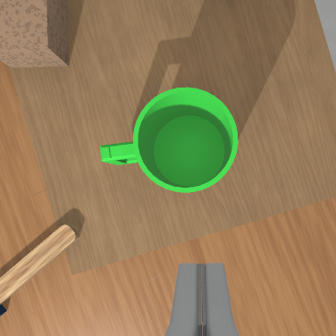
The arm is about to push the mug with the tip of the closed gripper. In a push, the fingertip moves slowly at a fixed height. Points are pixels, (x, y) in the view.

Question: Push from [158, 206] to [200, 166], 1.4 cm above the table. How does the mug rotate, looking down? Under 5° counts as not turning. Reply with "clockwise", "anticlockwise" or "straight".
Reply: anticlockwise
